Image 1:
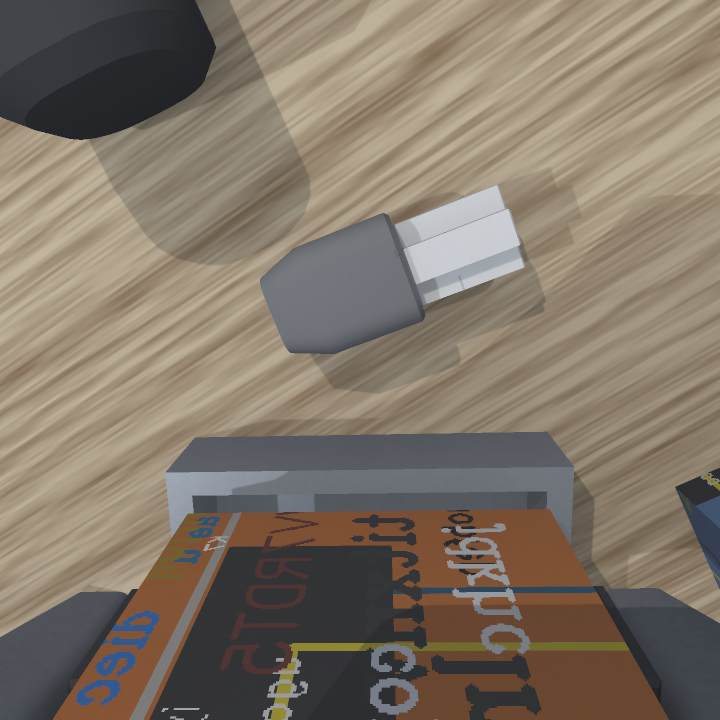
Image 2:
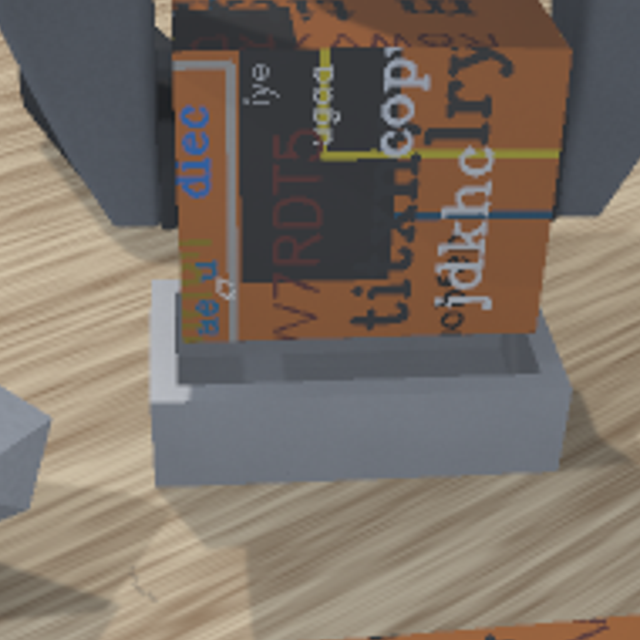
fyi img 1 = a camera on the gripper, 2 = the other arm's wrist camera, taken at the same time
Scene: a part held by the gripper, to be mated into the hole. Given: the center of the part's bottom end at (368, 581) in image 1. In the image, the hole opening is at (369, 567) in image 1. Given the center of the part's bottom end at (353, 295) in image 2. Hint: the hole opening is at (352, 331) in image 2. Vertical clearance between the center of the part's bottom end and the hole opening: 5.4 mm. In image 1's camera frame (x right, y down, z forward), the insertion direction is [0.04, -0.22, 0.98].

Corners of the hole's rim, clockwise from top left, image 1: (192, 495), (547, 491), (541, 637), (205, 638)
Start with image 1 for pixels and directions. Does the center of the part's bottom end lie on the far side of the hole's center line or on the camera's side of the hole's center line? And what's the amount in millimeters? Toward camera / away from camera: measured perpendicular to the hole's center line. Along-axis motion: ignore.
Camera's side, 1.0 mm
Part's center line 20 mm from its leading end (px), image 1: (364, 687)
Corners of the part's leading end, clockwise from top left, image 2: (180, 261), (504, 252), (535, 333), (182, 343)
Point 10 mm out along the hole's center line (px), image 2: (355, 271)
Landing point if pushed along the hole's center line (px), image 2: (351, 326)
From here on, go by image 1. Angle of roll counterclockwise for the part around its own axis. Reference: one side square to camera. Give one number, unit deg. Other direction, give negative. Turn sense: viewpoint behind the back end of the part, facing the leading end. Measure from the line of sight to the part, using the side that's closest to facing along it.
+4
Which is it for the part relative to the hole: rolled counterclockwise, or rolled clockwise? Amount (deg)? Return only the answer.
0°
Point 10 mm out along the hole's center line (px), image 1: (368, 608)
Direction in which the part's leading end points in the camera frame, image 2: [0.01, 0.78, 0.63]
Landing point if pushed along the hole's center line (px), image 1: (369, 561)
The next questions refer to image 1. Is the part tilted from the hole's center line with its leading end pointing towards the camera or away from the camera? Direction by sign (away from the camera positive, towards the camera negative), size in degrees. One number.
0
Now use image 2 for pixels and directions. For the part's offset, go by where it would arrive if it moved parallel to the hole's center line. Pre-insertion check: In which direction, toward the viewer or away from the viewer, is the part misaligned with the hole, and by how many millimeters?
Away from the viewer, 1.0 mm
